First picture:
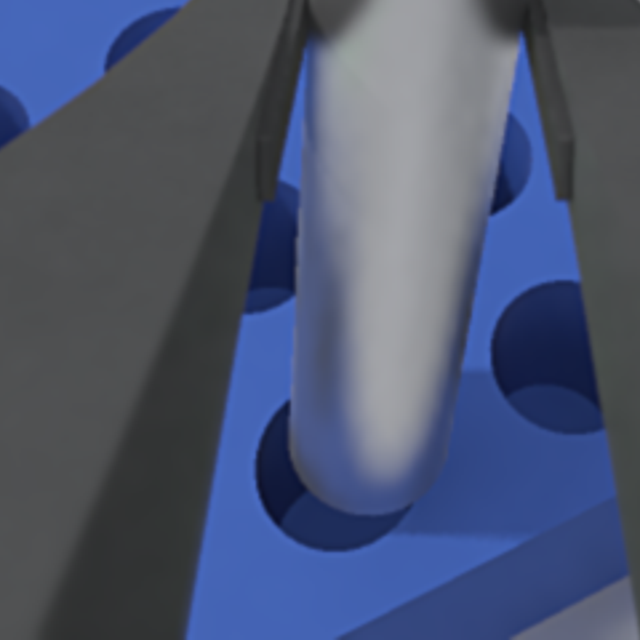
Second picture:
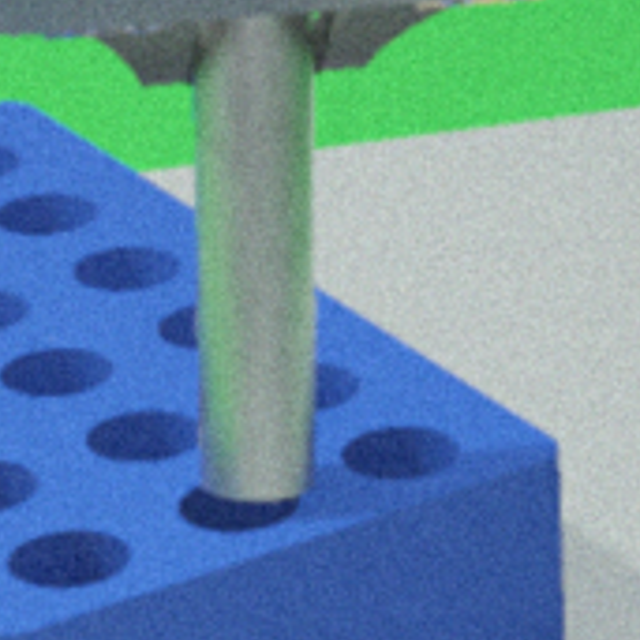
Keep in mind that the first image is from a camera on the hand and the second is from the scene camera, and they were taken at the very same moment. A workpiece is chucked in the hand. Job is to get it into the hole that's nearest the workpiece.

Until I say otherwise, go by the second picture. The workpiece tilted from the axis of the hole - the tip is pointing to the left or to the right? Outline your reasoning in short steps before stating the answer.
Tip at (258, 482)
50 mm back along its center line: (254, 175)
If it were straight, that would be at (236, 192)
The difference has a component of 19.3 px to the right
At about 6.5 px/mm, that's 19.3 / 6.5 = 3.0 mm
Its rear end leans asin(3.0 / 50) = 3° that way, so its tip points to the left
=> Left

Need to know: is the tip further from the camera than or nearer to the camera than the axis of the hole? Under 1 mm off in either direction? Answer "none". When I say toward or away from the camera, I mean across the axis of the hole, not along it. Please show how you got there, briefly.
The second picture: tip at (258, 482), hole at (238, 504)
The first picture: tip at (369, 436), hole at (339, 462)
Let g be the gap along the axis, d the offset away from the second picture's camera, and s the offset to the right in the second picture
s ≈ 3.4 mm
In the second picture it looks 3.3 mm out along the axis: 0.89 g + 0.46 d = 3.3
In the first picture it looks 2.3 mm out along the axis: 0.34 g + 0.92 d - 0.18 s = 2.3
Solving: g = 2.6 mm, d = 2.2 mm
=> Further

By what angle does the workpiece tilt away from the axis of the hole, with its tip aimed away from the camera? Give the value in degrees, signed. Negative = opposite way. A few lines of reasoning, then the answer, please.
If it were straight, the workpiece would be seen about 63° from end-on
It's seen about 72° from end-on
Its rear end leans 72 - 63 = 9° further from the camera, so its tip points nearer to the camera
=> -9

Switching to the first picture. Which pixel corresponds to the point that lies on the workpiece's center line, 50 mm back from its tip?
(400, 156)

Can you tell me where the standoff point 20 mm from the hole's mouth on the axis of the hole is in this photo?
(333, 394)

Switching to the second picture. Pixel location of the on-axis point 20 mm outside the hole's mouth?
(230, 391)

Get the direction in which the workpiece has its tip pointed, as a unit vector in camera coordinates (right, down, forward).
[-0.03, 0.93, 0.37]

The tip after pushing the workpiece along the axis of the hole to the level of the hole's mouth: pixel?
(259, 496)

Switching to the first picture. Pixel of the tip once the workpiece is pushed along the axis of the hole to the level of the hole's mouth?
(369, 444)
